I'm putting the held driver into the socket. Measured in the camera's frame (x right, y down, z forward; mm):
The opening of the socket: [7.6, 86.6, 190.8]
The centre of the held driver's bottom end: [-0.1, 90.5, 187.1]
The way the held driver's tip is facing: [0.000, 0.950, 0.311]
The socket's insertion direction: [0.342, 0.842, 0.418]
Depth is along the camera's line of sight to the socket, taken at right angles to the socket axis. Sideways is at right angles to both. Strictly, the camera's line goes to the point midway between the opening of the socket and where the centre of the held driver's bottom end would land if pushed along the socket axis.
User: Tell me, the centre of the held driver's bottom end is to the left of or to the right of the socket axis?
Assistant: left
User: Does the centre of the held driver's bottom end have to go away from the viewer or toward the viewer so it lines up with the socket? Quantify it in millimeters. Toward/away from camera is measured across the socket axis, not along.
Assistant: away, 2 mm
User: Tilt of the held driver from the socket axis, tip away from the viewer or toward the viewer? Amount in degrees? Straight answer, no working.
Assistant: 0 degrees
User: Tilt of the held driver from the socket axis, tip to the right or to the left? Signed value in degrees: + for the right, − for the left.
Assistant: -22
